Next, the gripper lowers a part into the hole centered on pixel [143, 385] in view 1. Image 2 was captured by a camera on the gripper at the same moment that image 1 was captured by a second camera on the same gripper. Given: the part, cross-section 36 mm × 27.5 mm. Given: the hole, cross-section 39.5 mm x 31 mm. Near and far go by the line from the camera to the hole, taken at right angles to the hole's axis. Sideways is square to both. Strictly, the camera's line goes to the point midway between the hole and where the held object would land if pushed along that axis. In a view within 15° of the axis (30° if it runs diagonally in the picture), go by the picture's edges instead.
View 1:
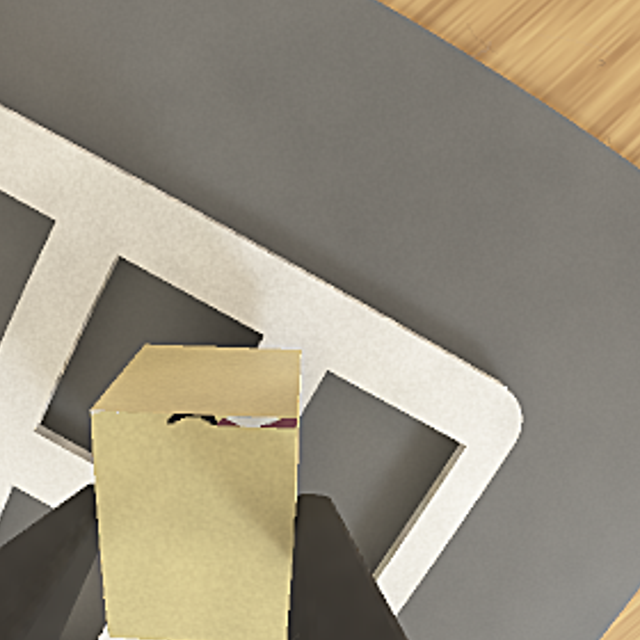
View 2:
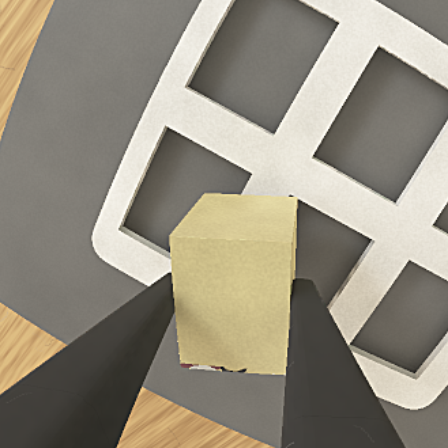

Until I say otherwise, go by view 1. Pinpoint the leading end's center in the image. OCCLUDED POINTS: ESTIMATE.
(222, 443)
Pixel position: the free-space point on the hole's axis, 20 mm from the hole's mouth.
(119, 419)
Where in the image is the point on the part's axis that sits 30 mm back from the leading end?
(200, 516)
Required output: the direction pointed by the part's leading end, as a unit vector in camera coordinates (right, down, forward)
[-0.04, -0.26, 0.96]
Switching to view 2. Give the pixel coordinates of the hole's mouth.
(302, 268)
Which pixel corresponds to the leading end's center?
(250, 251)
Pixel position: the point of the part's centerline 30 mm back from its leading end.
(235, 297)
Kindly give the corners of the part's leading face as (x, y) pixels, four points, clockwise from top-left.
(204, 193), (297, 196), (294, 305), (208, 301)
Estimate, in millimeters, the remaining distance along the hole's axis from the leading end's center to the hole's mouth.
7.7 mm
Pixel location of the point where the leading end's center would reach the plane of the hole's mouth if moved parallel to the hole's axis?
(253, 242)
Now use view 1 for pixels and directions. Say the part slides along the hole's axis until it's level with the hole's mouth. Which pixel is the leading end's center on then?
(226, 429)
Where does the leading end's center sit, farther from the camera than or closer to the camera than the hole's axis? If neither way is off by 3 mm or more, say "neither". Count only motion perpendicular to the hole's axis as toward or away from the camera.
neither
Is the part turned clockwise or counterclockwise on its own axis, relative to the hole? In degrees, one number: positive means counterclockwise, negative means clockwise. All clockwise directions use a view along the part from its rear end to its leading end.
27.4
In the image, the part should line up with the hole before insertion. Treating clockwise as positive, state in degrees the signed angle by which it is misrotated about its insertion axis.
-27.4°
